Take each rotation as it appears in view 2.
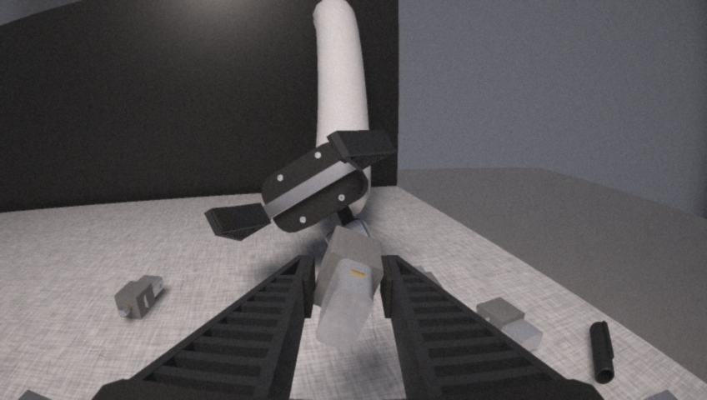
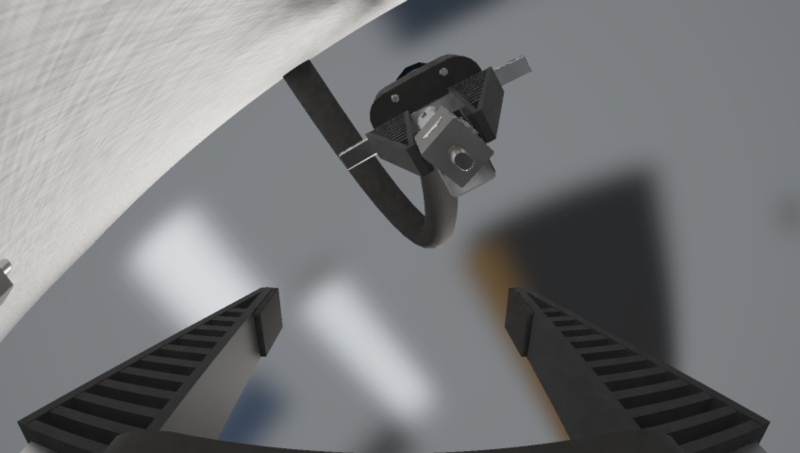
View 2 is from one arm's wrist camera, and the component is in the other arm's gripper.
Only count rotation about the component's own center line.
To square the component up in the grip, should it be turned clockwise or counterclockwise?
clockwise
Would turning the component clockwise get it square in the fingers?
yes
